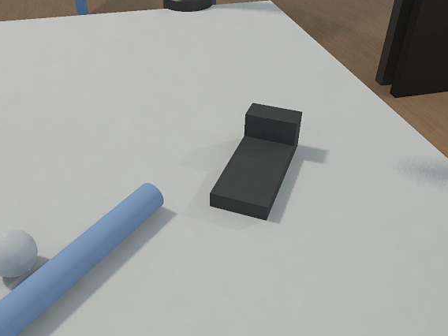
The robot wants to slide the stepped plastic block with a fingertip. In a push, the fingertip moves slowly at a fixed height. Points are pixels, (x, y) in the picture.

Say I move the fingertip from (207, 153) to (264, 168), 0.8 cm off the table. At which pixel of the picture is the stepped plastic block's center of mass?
(261, 155)

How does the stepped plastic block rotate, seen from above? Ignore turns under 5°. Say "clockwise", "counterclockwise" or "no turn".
counterclockwise
